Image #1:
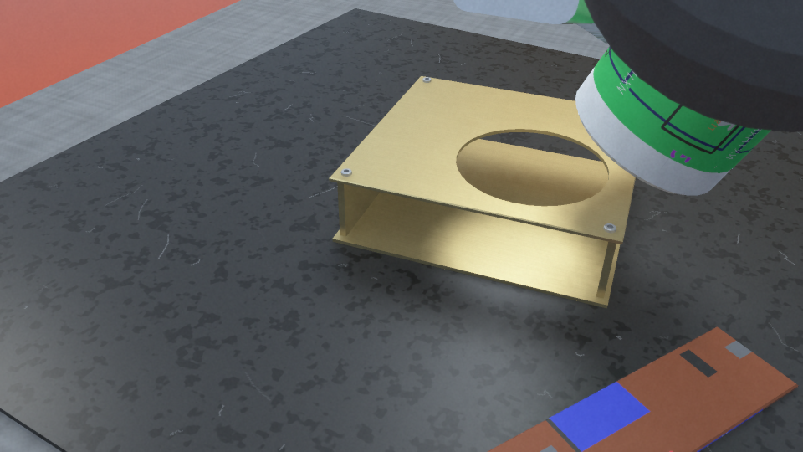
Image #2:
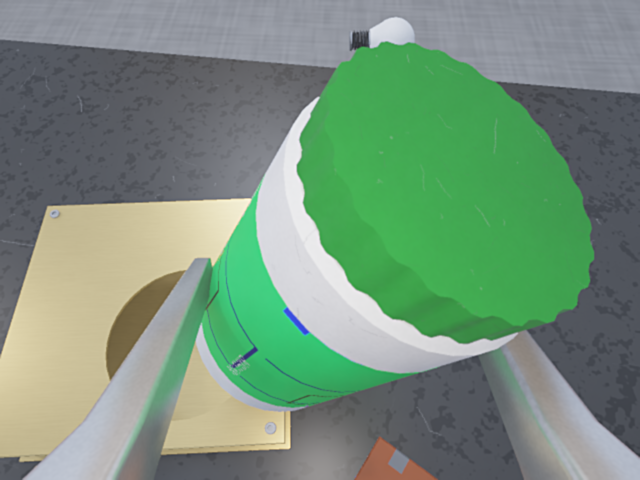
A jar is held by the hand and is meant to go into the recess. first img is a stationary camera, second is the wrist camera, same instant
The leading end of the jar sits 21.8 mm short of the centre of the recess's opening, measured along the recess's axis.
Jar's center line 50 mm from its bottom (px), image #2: (337, 274)
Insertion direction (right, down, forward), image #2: [0.00, 0.48, 0.88]
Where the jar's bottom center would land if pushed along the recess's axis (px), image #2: (282, 339)
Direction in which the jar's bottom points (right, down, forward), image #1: [-0.39, 0.64, 0.66]
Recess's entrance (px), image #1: (531, 164)
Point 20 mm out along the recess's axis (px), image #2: (169, 323)
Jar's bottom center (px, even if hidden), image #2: (278, 323)
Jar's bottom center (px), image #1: (642, 138)
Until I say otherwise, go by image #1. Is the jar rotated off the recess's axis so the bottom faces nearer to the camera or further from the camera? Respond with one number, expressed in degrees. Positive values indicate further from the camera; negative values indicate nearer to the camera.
3
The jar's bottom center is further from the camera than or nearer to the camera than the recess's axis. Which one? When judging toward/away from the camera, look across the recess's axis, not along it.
Nearer
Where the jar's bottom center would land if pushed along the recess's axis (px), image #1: (631, 186)
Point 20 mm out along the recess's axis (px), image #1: (537, 121)
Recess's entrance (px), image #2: (183, 338)
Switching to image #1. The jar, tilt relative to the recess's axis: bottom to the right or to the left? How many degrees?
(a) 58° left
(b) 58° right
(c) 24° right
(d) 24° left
d
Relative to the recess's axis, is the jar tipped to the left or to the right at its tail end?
Right
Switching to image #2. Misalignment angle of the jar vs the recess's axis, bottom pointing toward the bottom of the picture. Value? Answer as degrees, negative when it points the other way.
0
